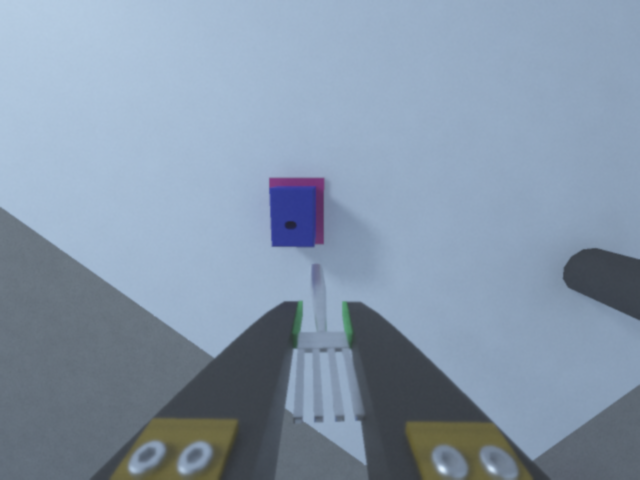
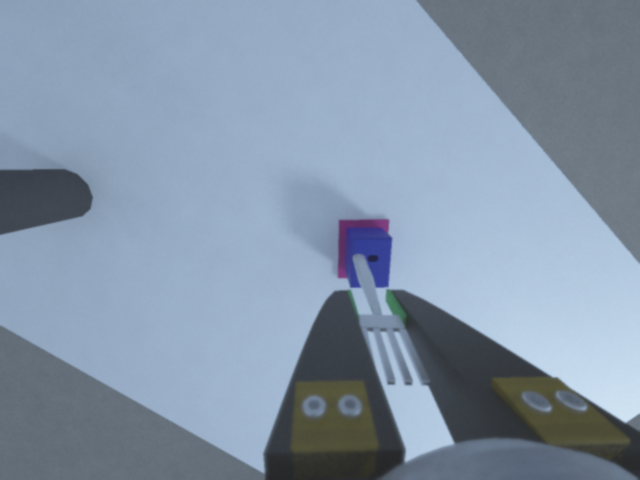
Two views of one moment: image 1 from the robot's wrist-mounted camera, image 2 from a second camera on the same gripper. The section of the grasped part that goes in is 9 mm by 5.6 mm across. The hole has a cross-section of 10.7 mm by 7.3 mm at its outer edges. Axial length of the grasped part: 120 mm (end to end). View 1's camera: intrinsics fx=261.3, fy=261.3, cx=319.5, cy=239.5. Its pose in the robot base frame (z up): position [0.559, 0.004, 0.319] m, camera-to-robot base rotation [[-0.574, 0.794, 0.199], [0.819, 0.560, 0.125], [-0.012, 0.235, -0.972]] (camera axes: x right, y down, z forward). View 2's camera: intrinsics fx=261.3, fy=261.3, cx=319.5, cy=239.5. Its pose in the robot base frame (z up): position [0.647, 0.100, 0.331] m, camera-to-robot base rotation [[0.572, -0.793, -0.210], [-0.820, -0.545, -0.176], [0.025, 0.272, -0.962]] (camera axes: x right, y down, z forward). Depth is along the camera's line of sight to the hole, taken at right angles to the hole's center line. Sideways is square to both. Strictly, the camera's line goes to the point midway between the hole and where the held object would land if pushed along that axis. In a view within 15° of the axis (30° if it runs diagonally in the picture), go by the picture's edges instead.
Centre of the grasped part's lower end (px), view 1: [316, 265]
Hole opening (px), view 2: [373, 258]
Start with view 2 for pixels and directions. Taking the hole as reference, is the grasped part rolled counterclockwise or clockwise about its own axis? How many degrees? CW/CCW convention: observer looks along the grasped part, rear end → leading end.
0°
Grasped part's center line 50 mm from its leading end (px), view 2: [367, 285]
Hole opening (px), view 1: [290, 225]
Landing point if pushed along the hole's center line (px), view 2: [349, 238]
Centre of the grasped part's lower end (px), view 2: [358, 256]
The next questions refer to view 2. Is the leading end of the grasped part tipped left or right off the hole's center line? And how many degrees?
Right, 3°
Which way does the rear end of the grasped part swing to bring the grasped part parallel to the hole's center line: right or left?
Right
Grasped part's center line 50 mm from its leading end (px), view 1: [318, 297]
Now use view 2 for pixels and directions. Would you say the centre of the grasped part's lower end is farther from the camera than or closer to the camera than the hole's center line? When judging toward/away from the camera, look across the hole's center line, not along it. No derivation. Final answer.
Closer
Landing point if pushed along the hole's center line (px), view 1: [317, 247]
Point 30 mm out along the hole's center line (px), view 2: [380, 270]
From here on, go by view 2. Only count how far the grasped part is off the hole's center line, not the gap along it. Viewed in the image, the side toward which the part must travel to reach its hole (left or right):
Right
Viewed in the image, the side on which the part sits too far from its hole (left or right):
Left
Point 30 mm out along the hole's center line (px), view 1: [285, 232]
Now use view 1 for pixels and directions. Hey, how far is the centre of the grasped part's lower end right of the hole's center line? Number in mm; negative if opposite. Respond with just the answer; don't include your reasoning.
23.4
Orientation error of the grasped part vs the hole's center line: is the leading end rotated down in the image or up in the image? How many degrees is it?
0°
